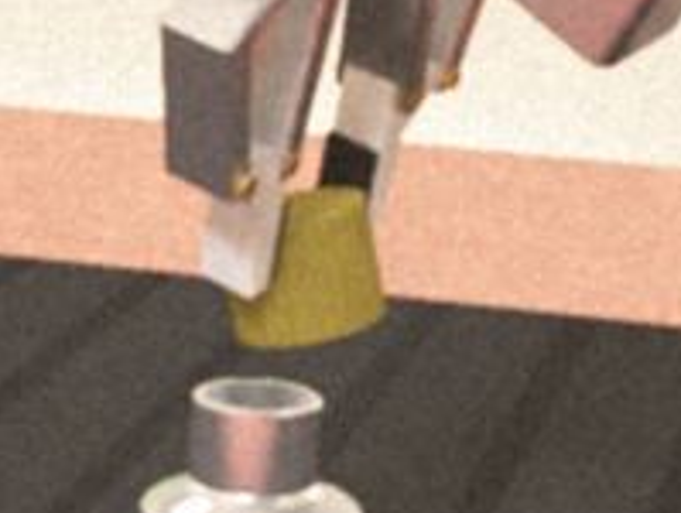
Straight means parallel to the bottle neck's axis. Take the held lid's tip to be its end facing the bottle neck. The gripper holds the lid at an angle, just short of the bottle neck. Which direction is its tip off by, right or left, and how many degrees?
Right, 14 degrees
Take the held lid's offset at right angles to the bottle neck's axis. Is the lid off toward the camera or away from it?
away
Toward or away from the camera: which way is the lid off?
Away from the camera
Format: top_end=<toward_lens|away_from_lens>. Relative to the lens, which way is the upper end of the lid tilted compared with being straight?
top_end=toward_lens
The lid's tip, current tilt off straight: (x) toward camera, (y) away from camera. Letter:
y
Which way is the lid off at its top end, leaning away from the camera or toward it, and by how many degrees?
Toward the camera, 3°
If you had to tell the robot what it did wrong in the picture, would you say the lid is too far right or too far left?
I'd say it's too far right.
